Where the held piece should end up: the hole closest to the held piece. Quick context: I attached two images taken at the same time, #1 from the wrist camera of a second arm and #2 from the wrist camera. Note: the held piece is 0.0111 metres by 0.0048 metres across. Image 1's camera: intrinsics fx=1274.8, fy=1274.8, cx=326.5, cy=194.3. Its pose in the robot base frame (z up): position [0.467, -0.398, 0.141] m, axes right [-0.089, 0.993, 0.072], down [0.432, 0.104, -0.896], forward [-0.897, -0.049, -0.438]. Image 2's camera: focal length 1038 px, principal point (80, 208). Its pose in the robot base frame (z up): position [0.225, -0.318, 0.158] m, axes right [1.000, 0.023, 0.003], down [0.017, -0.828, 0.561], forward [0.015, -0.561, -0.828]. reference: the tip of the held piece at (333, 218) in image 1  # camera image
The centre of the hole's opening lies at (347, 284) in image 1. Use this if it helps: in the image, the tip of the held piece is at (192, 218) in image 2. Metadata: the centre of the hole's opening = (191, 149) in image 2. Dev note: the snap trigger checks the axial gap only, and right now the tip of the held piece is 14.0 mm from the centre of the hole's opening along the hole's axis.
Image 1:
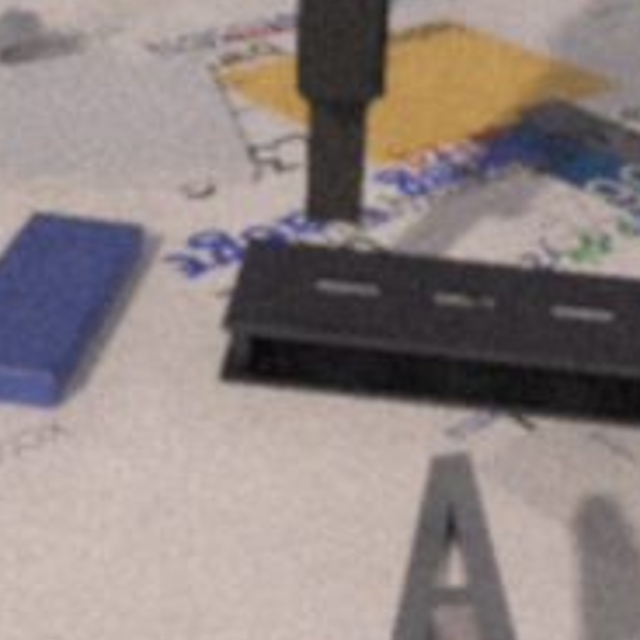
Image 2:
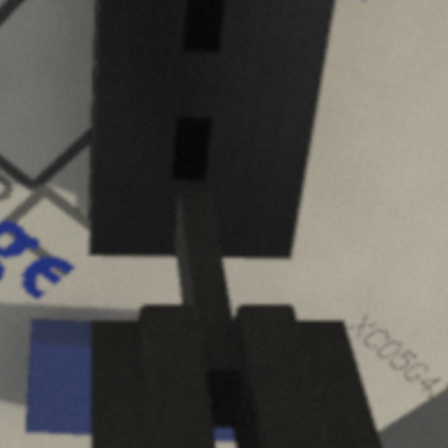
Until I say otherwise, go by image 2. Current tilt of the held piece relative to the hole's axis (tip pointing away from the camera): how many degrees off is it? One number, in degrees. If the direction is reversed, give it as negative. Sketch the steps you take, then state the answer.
Tip at (192, 218)
30 mm back along its center line: (212, 355)
If it were straight, that would be at (213, 348)
The difference has a component of 6.4 px away from the camera
At about 5.7 px/mm, that's 6.4 / 5.7 = 1.1 mm
Its rear end leans asin(1.1 / 30) = 2° that way, so its tip points towards the camera
=> -2

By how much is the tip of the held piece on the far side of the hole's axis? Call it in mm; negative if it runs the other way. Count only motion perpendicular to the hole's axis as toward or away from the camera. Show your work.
Image 2: tip at (192, 218), hole at (191, 149)
Image 1: tip at (333, 218), hole at (347, 284)
Let g be the gap along the axis, d the offset away from image 2's camera, and s the offset to the right in image 2
s ≈ -1.7 mm
In image 2 it looks 10.4 mm out along the axis: 0.52 g + 0.85 d + 0.01 s = 10.4
In image 1 it looks 12.6 mm out along the axis: 0.87 g - 0.1 d - 0.49 s = 12.6
Solving: g = 14.0 mm, d = 3.7 mm
=> +3.7

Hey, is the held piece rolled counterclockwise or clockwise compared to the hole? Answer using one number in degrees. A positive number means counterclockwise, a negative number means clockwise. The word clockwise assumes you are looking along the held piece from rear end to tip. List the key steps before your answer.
Across its tip, its midline runs from (176, 218) to (207, 218)
Matched to the hole, that would run from (176, 217) to (207, 218)
So it's rolled about 1° counterclockwise
=> +1

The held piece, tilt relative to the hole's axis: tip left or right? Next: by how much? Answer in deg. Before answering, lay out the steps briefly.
Tip at (192, 218)
30 mm back along its center line: (212, 355)
If it were straight, that would be at (213, 348)
The difference has a component of 2.5 px left
At about 7.73 px/mm, that's 2.5 / 7.73 = 0.3 mm
Its rear end leans asin(0.3 / 30) = 1° that way, so its tip points right
=> 1 degree right
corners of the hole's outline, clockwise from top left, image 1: (318, 274), (378, 280), (377, 295), (315, 288)
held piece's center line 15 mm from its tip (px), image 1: (336, 147)
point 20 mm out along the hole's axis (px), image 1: (355, 194)
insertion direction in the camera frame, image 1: [-0.07, 0.90, 0.44]
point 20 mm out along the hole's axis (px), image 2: (204, 219)
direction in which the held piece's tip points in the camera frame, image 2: [0.00, -0.59, 0.81]
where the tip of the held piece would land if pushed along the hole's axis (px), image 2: (184, 169)
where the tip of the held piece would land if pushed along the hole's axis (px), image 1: (328, 280)
